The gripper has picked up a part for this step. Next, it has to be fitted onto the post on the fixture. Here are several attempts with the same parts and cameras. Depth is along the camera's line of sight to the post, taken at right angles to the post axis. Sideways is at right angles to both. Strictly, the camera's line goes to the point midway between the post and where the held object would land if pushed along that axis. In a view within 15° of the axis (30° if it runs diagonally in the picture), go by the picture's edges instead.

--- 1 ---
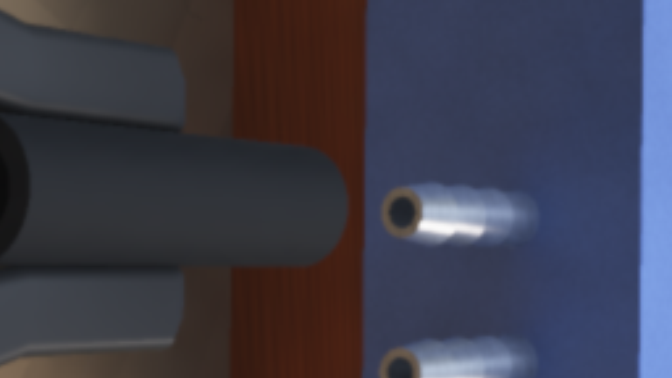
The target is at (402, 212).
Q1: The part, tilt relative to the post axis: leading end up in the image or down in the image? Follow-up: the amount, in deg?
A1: 0°
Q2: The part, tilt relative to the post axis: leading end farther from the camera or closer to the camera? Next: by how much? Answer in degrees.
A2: 0°
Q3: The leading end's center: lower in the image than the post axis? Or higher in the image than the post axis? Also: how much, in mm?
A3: 0.0 mm
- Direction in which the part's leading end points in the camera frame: [0.52, 0.01, 0.85]
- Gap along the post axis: 17.1 mm

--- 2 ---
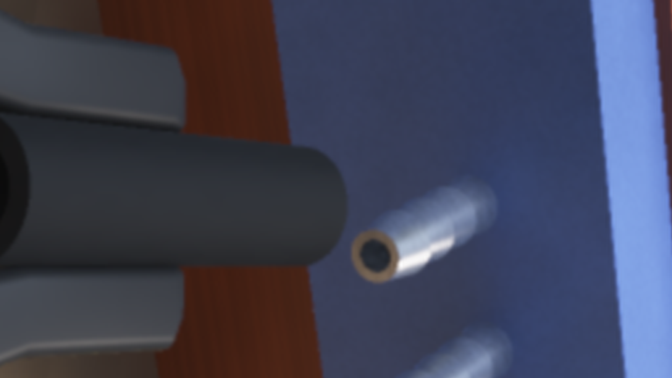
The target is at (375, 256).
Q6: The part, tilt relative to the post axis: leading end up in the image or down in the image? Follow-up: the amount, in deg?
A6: 17° down
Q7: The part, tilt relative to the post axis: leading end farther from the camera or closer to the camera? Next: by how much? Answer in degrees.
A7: 2° closer
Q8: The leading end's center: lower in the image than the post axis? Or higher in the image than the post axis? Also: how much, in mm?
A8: 7.5 mm higher
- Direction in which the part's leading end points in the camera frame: [0.52, 0.01, 0.85]
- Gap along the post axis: 5.0 mm

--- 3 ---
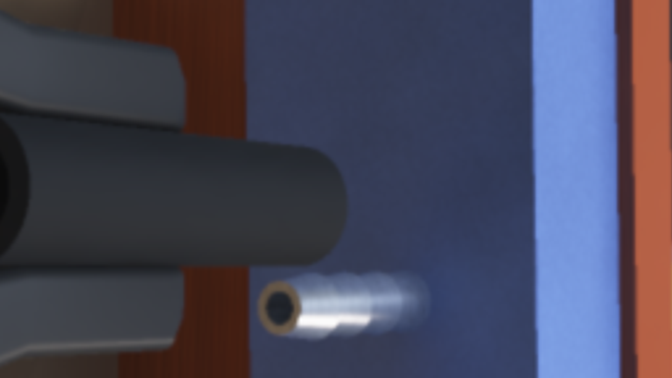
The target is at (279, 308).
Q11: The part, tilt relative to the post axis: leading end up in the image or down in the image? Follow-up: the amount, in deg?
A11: 1° down
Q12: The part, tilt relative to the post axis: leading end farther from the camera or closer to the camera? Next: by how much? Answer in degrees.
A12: 2° closer
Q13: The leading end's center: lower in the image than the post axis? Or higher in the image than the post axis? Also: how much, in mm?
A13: 9.9 mm higher
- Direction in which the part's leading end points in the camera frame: [0.52, 0.01, 0.85]
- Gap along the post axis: 2.5 mm

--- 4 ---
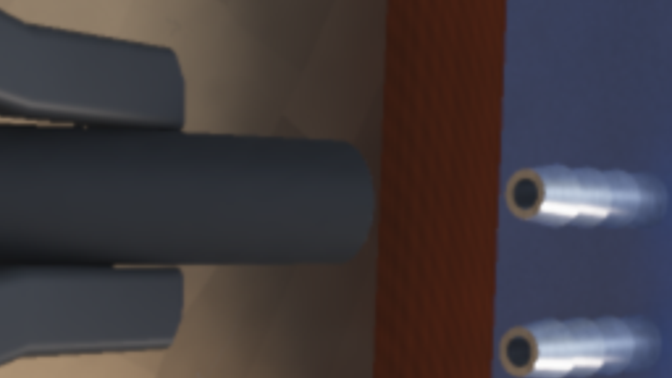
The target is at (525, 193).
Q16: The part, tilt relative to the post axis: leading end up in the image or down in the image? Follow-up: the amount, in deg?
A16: 1° up
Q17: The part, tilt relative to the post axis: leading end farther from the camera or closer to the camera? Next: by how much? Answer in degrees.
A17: 12° closer
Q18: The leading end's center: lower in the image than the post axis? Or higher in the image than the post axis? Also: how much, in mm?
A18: 1.8 mm lower
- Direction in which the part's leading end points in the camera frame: [0.77, -0.01, 0.64]
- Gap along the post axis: 27.9 mm

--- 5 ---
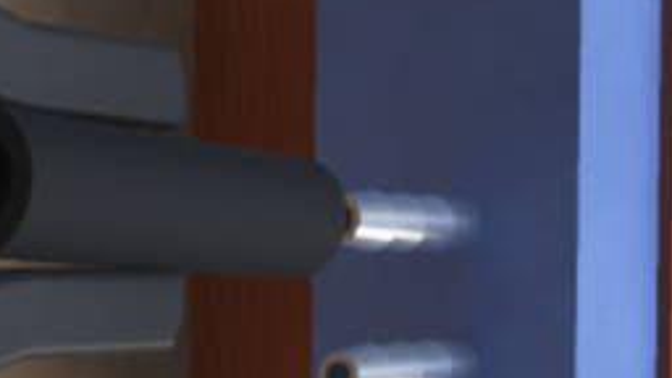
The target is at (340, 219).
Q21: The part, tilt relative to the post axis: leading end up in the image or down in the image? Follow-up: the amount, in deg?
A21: 3° down
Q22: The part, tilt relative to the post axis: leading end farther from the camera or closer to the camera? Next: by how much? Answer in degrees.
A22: 0°
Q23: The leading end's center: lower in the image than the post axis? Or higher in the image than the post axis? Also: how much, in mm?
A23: 0.1 mm lower
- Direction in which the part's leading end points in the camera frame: [0.51, 0.05, 0.86]
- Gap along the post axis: 17.1 mm

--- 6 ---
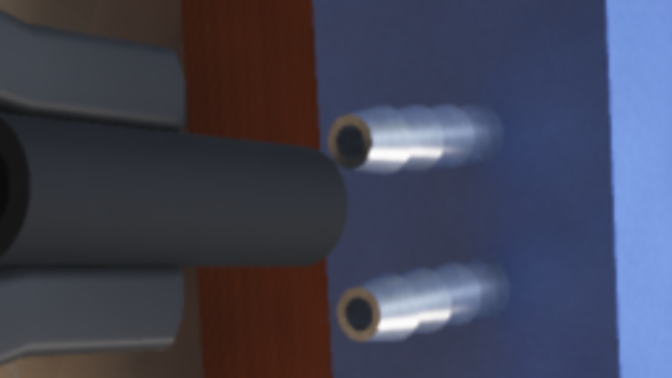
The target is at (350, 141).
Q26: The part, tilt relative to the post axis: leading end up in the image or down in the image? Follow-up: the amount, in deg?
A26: 6° down
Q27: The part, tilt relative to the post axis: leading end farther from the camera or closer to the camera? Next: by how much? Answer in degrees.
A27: 1° farther
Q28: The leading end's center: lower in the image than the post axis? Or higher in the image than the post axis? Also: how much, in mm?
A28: 5.9 mm lower
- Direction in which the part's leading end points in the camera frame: [0.52, 0.01, 0.85]
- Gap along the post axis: 5.0 mm
